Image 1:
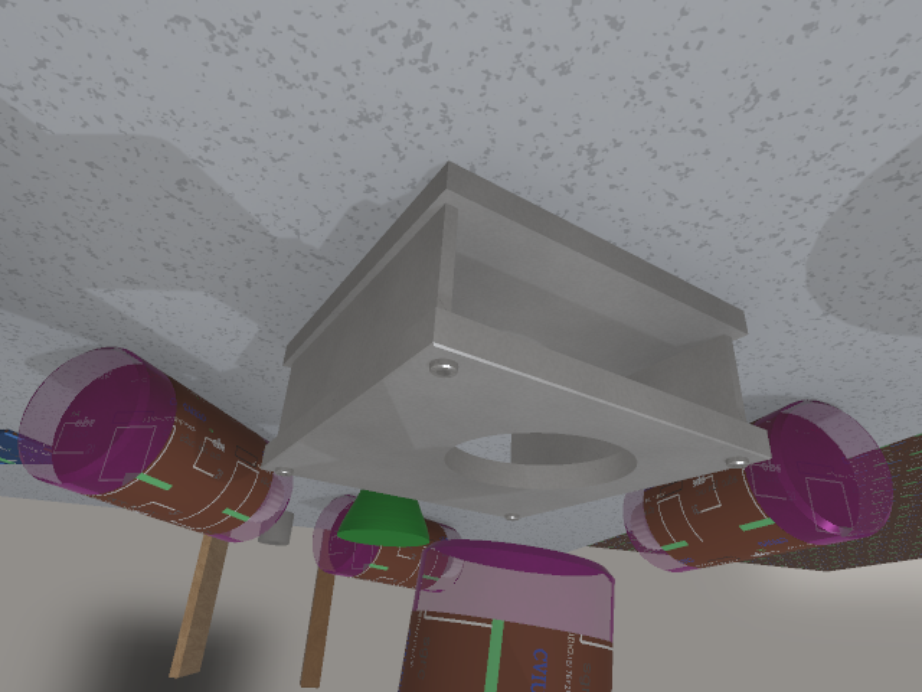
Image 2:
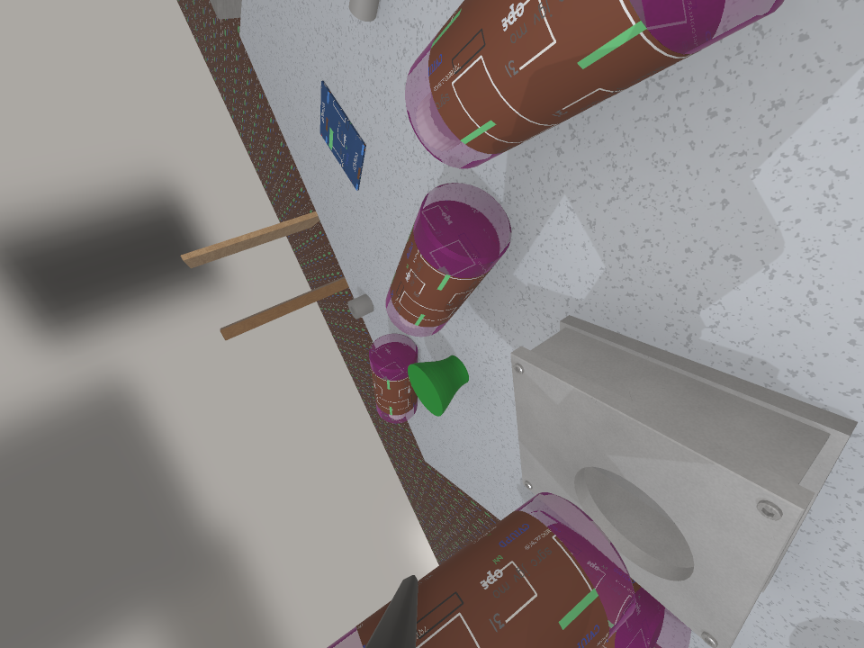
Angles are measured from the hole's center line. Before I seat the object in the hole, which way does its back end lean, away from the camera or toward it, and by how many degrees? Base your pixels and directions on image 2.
Toward the camera, by 3 degrees.

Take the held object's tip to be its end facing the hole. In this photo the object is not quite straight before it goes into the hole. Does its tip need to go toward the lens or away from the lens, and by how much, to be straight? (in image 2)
Toward the lens, 3°

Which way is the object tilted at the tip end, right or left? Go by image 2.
Right

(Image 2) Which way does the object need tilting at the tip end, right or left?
Left

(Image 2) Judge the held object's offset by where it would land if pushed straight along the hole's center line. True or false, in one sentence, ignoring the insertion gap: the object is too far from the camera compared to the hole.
False, it is not too far from the camera.

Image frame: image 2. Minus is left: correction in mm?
5.0 mm

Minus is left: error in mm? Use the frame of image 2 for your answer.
-5.0 mm

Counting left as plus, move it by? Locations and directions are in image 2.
-5.0 mm
